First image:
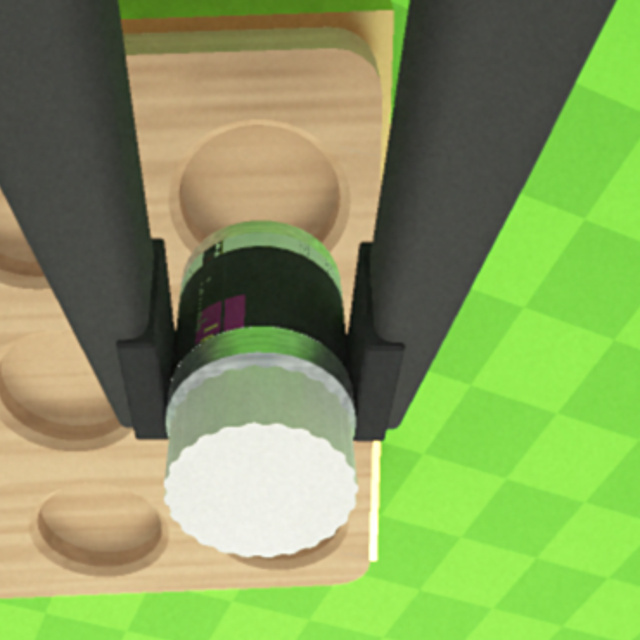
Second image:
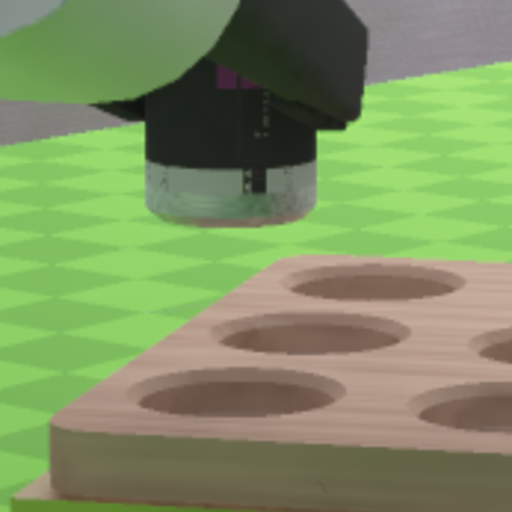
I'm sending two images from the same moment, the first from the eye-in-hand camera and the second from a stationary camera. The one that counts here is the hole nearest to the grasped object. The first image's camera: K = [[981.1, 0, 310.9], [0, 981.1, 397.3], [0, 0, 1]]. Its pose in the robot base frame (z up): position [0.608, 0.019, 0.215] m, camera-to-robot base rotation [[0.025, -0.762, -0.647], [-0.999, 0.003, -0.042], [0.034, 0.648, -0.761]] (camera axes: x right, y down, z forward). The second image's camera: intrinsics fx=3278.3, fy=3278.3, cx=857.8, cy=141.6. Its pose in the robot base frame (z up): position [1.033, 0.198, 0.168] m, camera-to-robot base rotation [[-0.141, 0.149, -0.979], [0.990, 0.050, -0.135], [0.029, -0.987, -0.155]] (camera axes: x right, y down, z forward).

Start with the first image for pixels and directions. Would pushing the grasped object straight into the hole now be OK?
Yes. It's lined up and straight, so push it straight in.
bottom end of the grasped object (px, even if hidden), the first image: [261, 283]
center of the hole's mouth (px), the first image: [259, 205]
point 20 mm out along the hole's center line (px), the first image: [259, 258]
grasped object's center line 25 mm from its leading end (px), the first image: [261, 372]
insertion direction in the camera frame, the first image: [-0.03, -0.65, 0.76]
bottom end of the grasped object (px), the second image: [231, 215]
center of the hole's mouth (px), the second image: [236, 391]
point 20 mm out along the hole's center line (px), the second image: [236, 276]
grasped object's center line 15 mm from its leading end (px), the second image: [231, 127]
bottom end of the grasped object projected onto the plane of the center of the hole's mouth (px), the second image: [231, 393]
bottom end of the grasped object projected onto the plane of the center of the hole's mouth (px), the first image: [262, 199]
